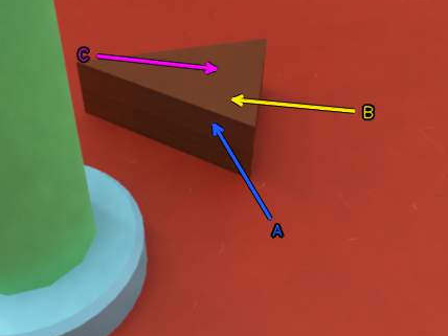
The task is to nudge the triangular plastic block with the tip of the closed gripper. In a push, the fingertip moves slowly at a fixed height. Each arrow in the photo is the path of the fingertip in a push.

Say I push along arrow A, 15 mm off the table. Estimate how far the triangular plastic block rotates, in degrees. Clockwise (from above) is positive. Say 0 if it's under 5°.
-12
